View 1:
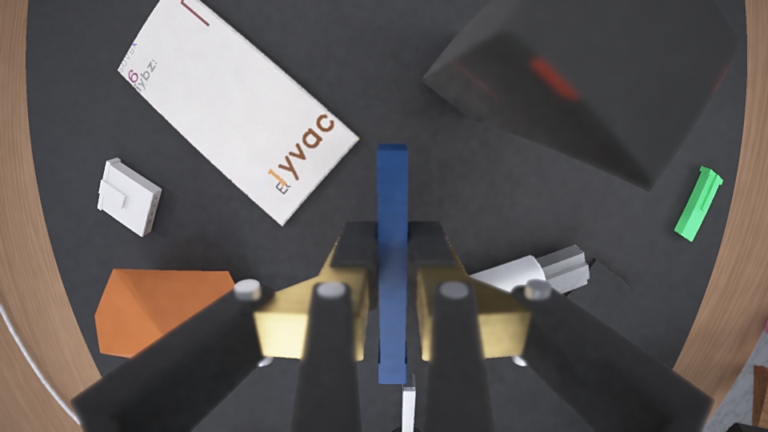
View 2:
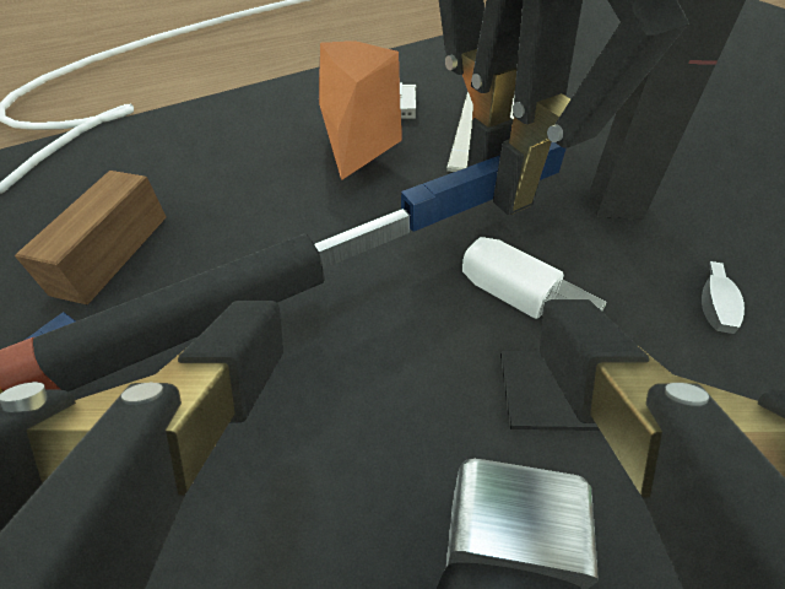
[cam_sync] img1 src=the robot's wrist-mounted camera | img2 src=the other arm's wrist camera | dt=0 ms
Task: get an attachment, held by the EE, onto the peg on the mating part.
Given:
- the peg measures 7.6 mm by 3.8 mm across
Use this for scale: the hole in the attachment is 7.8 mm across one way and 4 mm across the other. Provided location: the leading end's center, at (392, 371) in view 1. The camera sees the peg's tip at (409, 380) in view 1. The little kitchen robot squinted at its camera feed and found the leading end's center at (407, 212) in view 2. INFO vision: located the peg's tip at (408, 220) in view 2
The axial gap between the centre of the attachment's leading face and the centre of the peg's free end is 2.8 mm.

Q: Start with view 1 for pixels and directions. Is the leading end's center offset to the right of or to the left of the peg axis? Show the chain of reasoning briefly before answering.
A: Leading end at (392, 371), peg at (409, 380)
Gap along the axis ≈ 2.8 mm
Pushed straight on, it lands at (392, 377)
Its miss has a component of 16.8 px to the left
Scale that way ≈ 3.27 px/mm
Offset = 16.8 / 3.27 = 5.1 mm
=> Left
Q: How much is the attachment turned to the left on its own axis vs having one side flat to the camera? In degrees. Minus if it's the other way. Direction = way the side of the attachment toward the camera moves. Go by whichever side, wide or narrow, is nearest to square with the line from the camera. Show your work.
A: Across its leading end, its midline runs from (379, 371) to (406, 371)
Square to the camera, that would run from (379, 371) to (406, 371)
So it's rolled about 0°
=> 0
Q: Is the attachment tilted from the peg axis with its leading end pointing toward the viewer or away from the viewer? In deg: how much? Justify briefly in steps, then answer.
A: If it were straight, the attachment would be seen about 47° from end-on
It's seen about 48° from end-on
Its rear end leans 48 - 47 = 1° away from the viewer, so its leading end points toward the viewer
=> Toward, 1°
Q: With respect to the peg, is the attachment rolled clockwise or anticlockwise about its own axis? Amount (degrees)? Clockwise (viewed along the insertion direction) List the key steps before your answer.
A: Across its leading end, its midline runs from (379, 371) to (406, 371)
Matched to the peg, that would run from (379, 370) to (406, 371)
So it's rolled about 1° anticlockwise
=> Anticlockwise, 1°
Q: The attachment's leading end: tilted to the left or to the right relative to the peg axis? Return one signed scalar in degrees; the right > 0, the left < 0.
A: 0
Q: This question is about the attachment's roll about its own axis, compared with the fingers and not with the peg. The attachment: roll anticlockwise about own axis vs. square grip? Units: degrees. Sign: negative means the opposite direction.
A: 0
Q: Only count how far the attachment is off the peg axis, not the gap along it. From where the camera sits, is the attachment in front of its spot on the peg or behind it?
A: behind
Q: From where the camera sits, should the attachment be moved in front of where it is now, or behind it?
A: in front
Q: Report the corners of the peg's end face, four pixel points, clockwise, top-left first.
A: (404, 373), (414, 373), (414, 388), (404, 388)
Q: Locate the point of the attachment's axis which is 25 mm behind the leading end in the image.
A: (392, 302)
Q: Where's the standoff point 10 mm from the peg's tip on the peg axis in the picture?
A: (410, 356)
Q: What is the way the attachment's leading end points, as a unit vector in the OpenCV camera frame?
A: [0.01, 0.95, 0.31]
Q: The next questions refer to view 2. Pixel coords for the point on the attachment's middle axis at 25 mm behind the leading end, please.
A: (468, 188)
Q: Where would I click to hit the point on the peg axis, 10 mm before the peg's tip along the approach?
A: (433, 209)
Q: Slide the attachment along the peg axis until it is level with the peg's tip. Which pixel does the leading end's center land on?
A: (399, 215)
